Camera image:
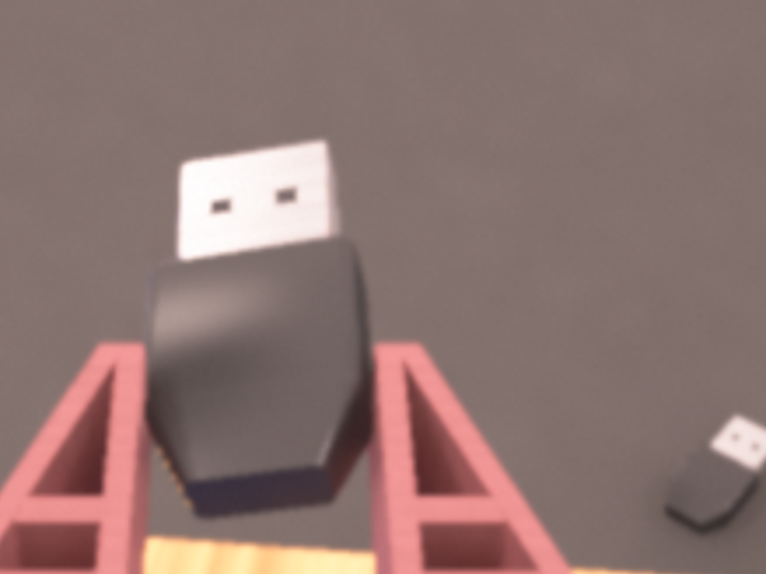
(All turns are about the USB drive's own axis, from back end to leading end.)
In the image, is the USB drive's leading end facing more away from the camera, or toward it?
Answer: Away
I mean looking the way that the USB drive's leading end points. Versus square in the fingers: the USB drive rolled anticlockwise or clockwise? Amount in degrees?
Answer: Anticlockwise, 13 deg
